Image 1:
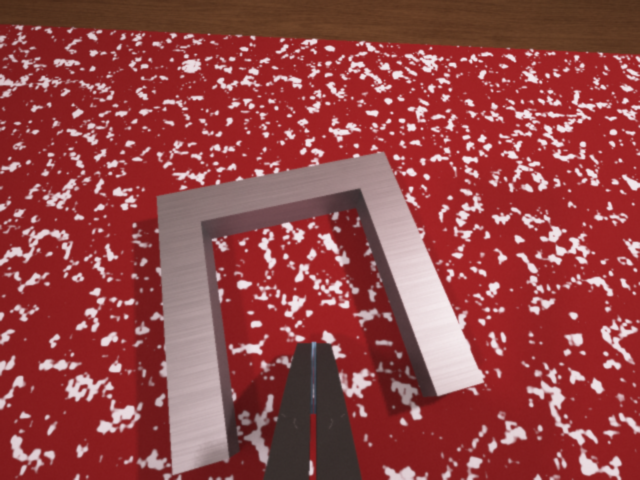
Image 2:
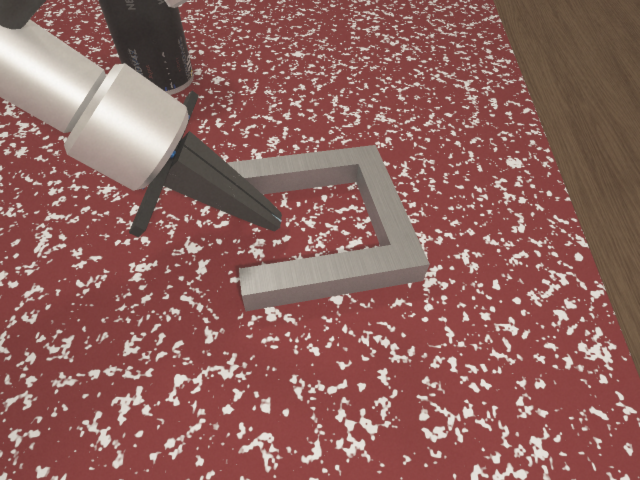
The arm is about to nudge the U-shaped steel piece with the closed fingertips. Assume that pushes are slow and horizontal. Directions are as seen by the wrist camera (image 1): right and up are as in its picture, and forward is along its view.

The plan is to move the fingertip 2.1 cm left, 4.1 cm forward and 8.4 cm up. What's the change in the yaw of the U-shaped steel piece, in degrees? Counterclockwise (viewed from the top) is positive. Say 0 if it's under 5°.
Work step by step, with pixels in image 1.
The push goes from (313, 346) to (279, 178).
In image 1, it goes mostly up.
The center of mass is at (296, 261).
The push's line passes through the center of mass.
Pushing up, through the center of mass, slides it with almost no turn.
Answer: 0

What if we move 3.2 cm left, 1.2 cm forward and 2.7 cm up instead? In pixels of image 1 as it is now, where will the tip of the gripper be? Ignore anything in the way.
(249, 284)
